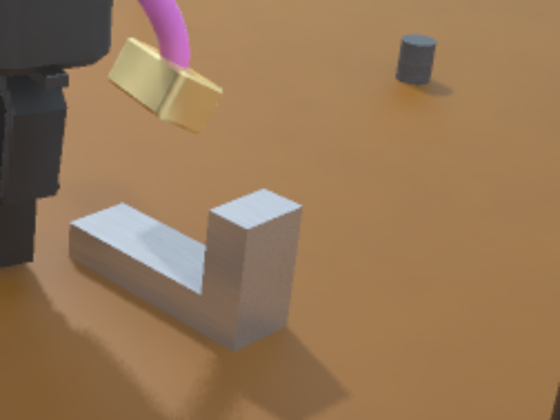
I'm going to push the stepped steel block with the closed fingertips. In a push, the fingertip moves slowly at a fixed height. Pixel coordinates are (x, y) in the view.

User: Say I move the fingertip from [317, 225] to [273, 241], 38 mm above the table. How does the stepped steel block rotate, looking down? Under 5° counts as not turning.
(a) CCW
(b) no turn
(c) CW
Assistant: c

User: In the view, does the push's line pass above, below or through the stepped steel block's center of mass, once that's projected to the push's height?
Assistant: Below it

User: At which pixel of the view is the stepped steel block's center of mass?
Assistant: [196, 266]

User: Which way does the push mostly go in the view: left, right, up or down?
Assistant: left
